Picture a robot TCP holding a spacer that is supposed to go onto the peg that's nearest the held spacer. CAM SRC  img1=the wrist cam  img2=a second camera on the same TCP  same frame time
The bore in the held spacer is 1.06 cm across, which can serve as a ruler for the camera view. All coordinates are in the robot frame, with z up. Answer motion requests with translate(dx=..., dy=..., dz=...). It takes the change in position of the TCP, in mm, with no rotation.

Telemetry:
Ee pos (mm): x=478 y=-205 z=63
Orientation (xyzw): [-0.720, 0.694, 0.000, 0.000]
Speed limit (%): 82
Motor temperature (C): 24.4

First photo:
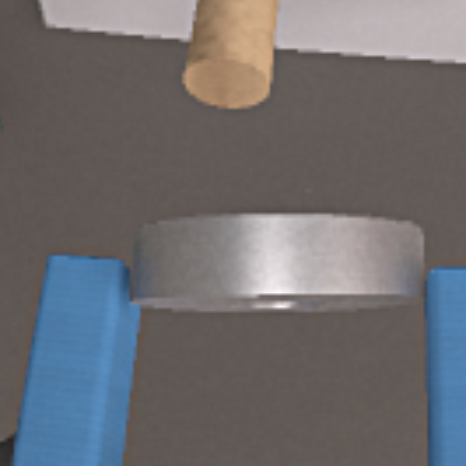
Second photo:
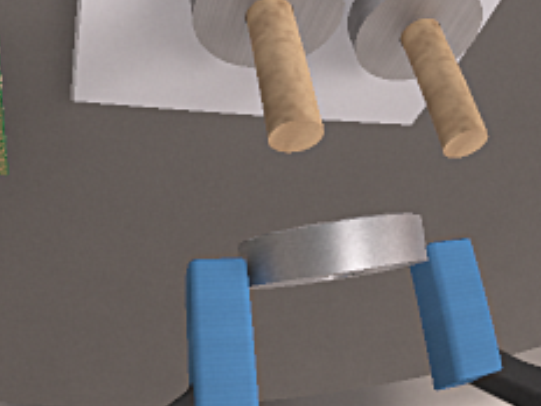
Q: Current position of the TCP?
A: x=478 y=-205 z=63
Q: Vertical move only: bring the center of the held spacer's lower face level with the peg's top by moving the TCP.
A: translate(dx=0, dy=0, dz=-15)
